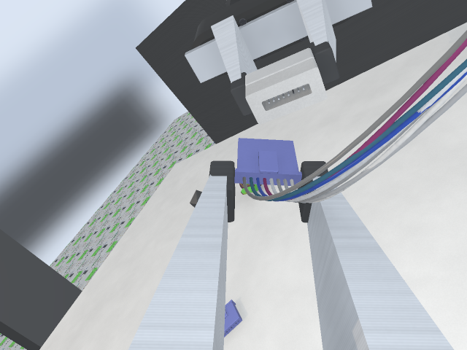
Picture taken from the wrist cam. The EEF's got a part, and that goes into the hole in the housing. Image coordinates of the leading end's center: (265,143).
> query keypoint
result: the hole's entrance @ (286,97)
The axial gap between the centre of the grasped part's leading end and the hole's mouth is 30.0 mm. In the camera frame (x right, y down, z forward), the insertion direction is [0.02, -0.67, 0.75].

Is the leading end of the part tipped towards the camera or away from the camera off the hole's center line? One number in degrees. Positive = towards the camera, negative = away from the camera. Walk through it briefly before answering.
If it were straight, the part would be seen about 37° from end-on
It's seen about 34° from end-on
Its back end leans 37 - 34 = 3° towards the camera, so its leading end points away from the camera
=> -3

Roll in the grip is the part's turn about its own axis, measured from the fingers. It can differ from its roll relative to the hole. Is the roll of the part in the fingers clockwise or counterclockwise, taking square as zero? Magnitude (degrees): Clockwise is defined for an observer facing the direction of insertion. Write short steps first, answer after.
Across its leading end, its midline runs from (237,142) to (292,145)
Square in the fingers, that would run from (237,143) to (292,143)
So it's rolled about 3° clockwise
=> clockwise, 3 degrees

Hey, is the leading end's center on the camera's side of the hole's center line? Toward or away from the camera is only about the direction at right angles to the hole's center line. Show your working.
Leading end at (265,143), hole at (286,97)
Gap along the axis ≈ 30.0 mm
Pushed straight in, it lands at (261,107)
Its miss has a component of 5.1 px away from the camera
Scale that way ≈ 1.82 px/mm
Offset = 5.1 / 1.82 = 2.8 mm
=> no

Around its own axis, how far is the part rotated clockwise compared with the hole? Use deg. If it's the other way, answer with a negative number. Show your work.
Across its leading end, its midline runs from (237,142) to (292,145)
Matched to the hole, that would run from (240,152) to (291,134)
So it's rolled about 28° clockwise
=> 28
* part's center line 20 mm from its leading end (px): (267,173)
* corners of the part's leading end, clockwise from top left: (238,137), (293,140), (291,150), (237,147)
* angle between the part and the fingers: 3 degrees
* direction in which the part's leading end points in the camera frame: [0.03, -0.63, 0.78]
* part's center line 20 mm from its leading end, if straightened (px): (268,175)
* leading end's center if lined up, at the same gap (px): (293,133)
